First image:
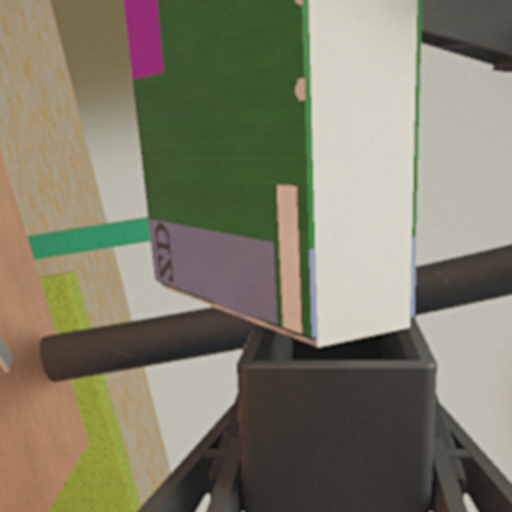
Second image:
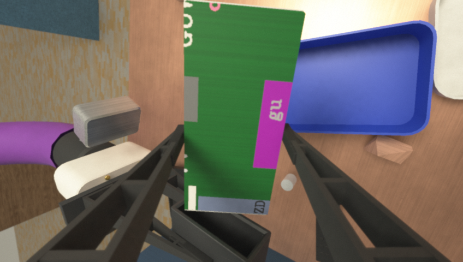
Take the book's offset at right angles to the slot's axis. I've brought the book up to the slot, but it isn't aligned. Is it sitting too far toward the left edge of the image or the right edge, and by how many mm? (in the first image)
The left edge, 13 mm

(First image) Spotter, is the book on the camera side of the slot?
Yes
